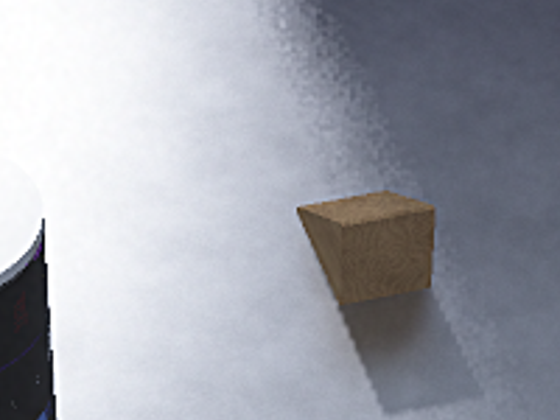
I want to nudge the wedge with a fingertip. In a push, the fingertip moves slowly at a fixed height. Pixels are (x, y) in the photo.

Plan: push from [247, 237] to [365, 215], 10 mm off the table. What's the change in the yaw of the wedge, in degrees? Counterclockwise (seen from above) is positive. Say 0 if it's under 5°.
-41

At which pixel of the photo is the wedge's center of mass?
[370, 236]

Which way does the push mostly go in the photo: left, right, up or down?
right
